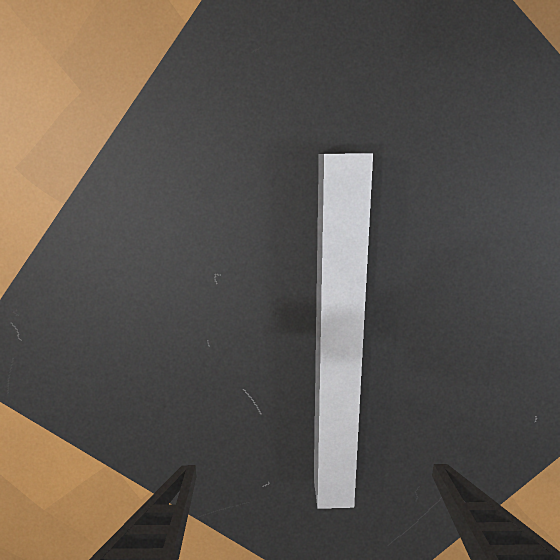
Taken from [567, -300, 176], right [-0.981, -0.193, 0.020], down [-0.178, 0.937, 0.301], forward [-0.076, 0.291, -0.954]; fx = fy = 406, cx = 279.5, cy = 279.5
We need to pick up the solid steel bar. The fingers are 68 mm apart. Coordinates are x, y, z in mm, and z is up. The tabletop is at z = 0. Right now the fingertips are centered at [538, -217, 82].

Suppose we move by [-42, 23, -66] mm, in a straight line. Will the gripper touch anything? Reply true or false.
false

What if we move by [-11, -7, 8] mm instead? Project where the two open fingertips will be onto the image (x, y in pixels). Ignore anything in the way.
[235, 479] and [490, 477]

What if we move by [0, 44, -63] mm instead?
[207, 445] and [353, 444]

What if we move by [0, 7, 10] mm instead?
[186, 519] and [439, 517]

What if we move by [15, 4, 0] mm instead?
[141, 475] and [378, 474]
